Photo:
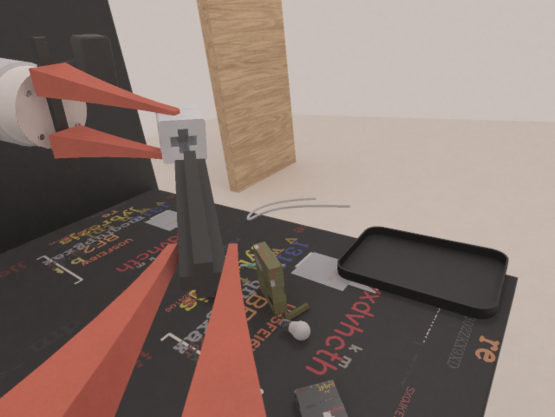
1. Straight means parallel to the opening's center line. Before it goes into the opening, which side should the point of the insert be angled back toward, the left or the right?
It should be angled back toward the left.

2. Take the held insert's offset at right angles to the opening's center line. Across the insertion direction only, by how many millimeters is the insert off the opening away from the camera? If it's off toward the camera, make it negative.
-4.5 mm
